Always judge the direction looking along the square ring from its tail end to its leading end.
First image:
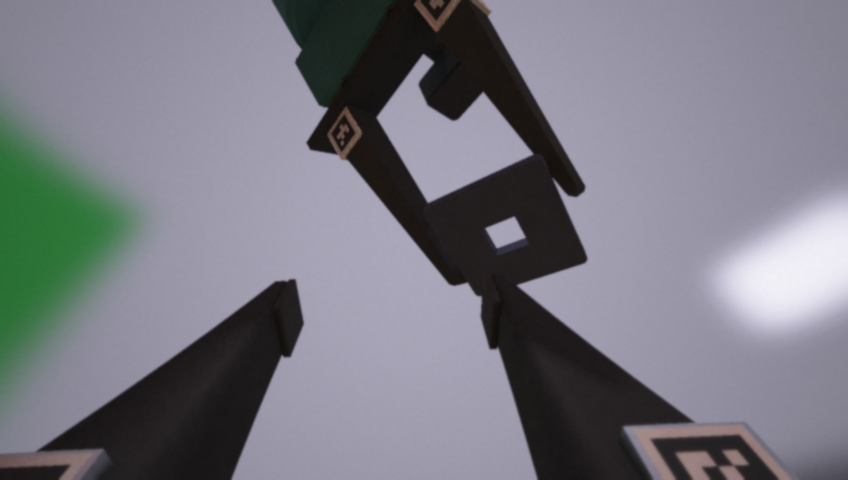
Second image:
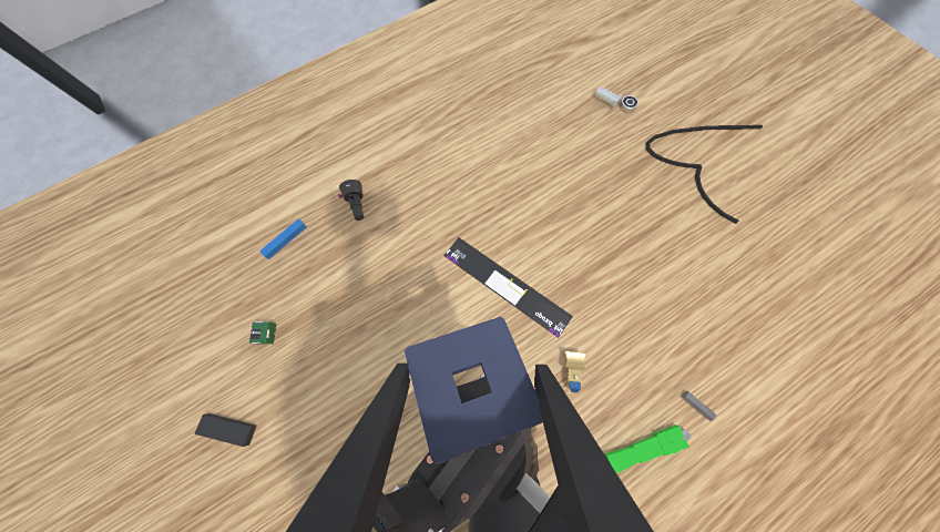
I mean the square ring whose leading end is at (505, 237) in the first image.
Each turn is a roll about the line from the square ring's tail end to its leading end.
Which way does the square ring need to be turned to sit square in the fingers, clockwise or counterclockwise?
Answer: clockwise
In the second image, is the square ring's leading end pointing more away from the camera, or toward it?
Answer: away
